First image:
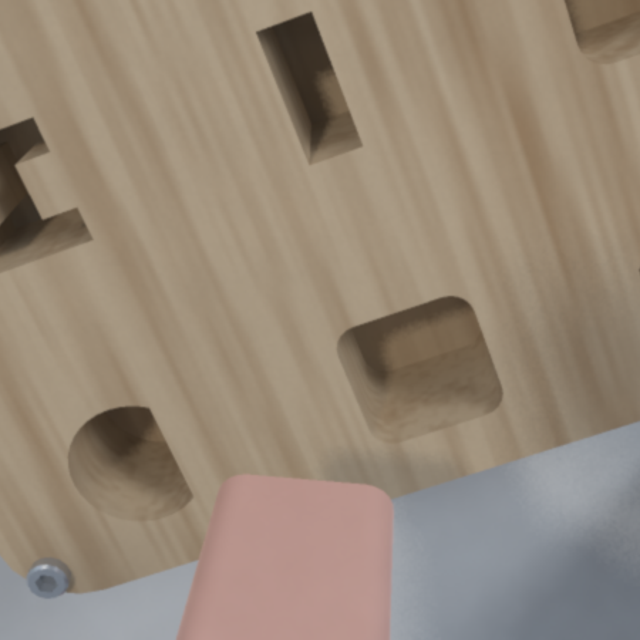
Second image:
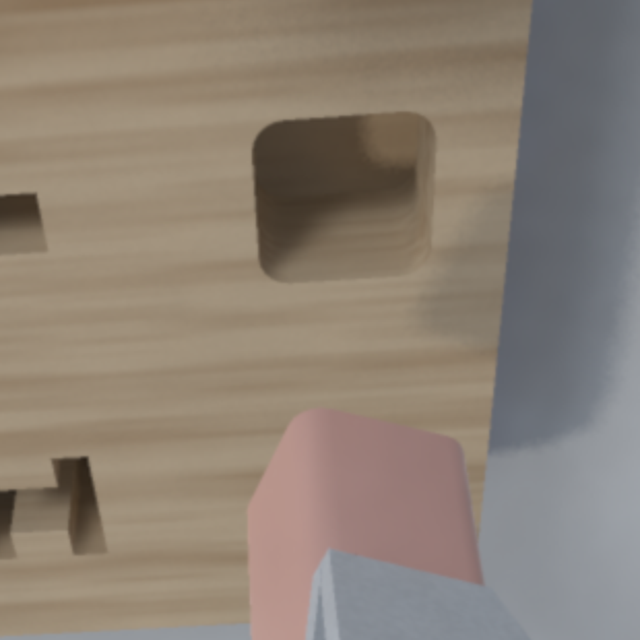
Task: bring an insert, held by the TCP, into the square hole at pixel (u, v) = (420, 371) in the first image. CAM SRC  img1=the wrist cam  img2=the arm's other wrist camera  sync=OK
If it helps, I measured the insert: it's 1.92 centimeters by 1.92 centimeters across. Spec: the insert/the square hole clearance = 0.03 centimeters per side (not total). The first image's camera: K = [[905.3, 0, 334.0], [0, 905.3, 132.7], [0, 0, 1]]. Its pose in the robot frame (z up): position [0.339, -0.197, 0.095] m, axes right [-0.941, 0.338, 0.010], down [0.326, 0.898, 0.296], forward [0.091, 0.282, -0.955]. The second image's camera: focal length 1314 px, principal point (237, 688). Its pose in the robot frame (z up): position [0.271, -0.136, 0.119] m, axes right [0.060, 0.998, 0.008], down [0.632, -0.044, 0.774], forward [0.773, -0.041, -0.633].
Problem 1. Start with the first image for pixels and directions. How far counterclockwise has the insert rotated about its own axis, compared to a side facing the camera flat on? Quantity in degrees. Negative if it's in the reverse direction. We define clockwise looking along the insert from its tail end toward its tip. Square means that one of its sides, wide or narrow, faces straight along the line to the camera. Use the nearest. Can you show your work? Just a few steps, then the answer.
Across its tip, its midline runs from (225, 538) to (384, 552)
Square to the camera, that would run from (225, 532) to (383, 558)
So it's rolled about 5° counterclockwise
Answer: 5
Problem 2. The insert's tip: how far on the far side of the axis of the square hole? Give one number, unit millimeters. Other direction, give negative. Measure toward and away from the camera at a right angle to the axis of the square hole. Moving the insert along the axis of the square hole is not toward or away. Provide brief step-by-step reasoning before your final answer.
The first image: tip at (304, 545), square hole at (420, 371)
The second image: tip at (352, 479), square hole at (344, 202)
Let g be the gap along the axis, d the offset away from the first image's camera, and s the offset to the right in the first image
s ≈ -15.9 mm
In the first image it looks 16.2 mm out along the axis: 0.54 g + 0.84 d + 0.1 s = 16.2
In the second image it looks -2.4 mm across the axis (right is positive): 0.93 d + 0.37 s = -2.4
Solving: g = 27.1 mm, d = 3.7 mm
Answer: 3.7
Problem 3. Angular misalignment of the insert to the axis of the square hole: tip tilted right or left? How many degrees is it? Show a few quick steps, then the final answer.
Tip at (304, 545)
10 mm back along its center line: (293, 620)
If it were straight, that would be at (302, 617)
The difference has a component of 9.4 px left
At about 9.92 px/mm, that's 9.4 / 9.92 = 0.9 mm
Its tail end leans asin(0.9 / 10) = 5° that way, so its tip points right
Answer: Right, 5°
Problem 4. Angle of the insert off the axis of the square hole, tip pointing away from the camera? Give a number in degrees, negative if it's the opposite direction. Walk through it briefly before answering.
If it were straight, the insert would be seen about 42° from end-on
It's seen about 44° from end-on
Its tail end leans 44 - 42 = 2° away from the camera, so its tip points towards the camera
Answer: -2
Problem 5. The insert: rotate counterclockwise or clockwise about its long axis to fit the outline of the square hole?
Counterclockwise
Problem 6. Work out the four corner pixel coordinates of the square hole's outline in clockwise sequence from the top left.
(329, 334), (466, 288), (509, 407), (377, 449)
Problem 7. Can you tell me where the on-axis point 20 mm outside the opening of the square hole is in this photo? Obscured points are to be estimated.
(437, 465)
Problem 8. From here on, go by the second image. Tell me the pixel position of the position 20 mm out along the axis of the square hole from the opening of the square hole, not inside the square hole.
(356, 309)
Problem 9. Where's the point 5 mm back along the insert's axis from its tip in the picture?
(355, 515)
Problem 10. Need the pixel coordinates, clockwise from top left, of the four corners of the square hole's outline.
(249, 122), (438, 108), (430, 274), (260, 285)
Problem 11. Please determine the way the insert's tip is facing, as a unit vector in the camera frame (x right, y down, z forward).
[-0.02, -0.83, 0.55]
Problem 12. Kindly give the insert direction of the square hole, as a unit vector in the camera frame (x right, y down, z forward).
[-0.01, -0.77, 0.63]
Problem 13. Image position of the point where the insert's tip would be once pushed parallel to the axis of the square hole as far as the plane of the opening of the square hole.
(338, 326)
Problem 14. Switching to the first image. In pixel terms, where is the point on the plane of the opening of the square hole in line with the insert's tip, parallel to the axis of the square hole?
(308, 402)
